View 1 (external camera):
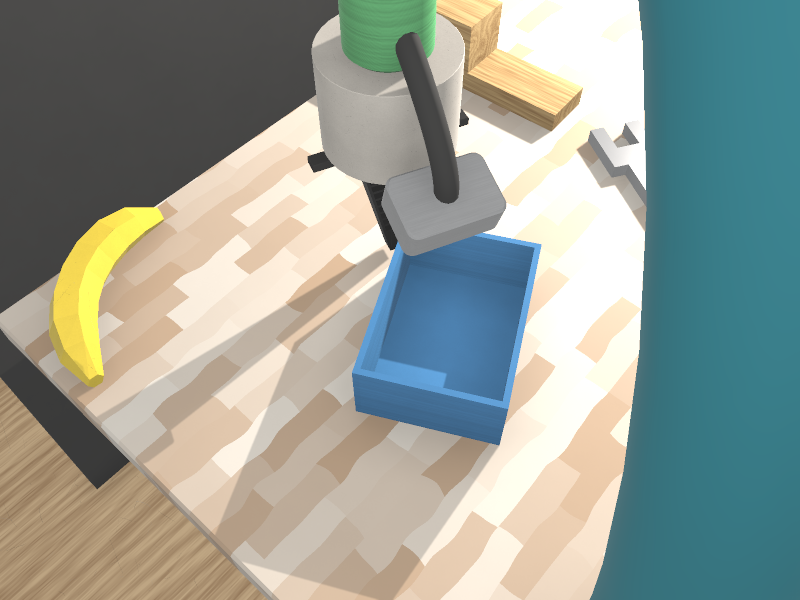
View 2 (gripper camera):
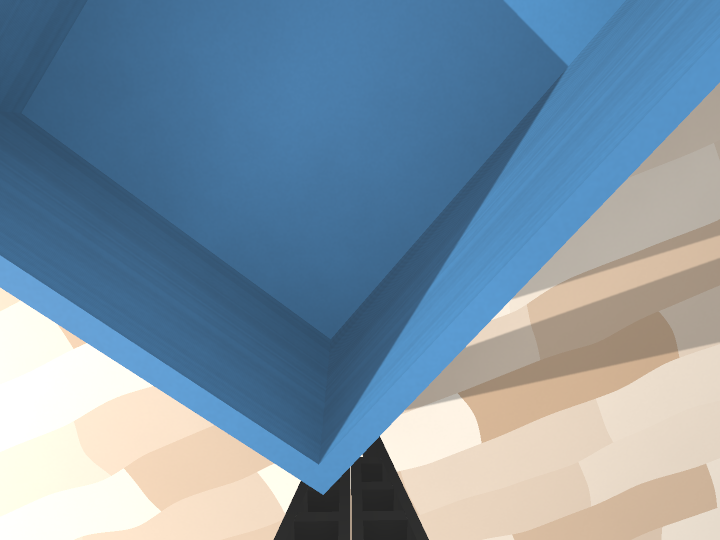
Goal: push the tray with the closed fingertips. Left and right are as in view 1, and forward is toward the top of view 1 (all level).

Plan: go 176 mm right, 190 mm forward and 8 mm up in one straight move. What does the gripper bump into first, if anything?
The stepped block
